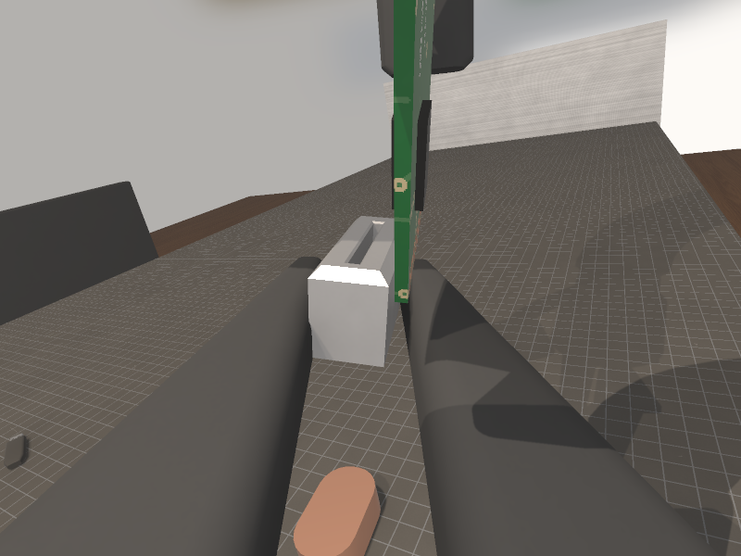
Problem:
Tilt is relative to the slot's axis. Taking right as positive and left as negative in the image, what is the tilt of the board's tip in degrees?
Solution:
3°
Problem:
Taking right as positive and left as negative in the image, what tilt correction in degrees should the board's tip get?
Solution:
-3°
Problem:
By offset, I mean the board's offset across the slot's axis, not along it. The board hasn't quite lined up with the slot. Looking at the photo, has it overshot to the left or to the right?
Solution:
It has overshot to the right.
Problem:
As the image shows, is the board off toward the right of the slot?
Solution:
Yes
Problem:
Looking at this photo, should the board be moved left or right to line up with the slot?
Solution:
It should be moved left.
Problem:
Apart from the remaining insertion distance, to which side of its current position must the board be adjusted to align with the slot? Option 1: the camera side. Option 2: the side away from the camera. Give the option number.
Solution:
2
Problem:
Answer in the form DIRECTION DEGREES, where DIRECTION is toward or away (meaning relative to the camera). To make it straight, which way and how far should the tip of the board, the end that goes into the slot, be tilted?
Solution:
toward 20
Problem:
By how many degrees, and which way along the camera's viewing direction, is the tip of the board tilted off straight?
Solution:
20° away from the camera
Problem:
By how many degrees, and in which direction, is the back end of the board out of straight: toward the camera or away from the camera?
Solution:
20°, toward the camera
